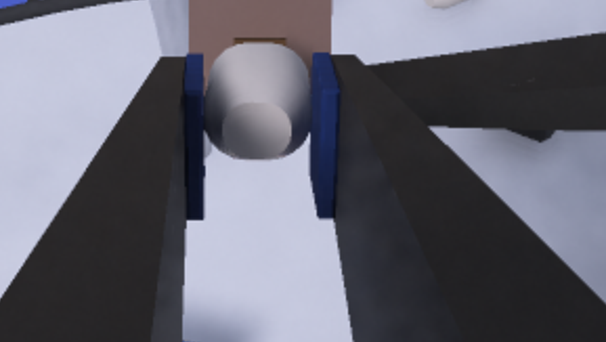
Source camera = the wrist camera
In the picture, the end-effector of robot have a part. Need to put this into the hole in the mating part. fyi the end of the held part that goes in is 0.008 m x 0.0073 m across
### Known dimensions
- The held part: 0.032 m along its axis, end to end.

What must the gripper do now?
It's lined up and straight, so push it straight in.

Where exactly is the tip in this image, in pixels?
[259, 61]

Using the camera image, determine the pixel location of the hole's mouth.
[259, 60]

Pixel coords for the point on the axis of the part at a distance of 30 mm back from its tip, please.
[257, 125]

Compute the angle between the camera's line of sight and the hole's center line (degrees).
16°

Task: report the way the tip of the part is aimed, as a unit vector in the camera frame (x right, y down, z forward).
[0.05, -0.22, 0.97]

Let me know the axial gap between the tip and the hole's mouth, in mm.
0 mm

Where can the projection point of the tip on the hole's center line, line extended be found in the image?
[259, 61]

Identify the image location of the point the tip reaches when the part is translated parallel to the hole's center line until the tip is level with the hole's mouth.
[259, 60]
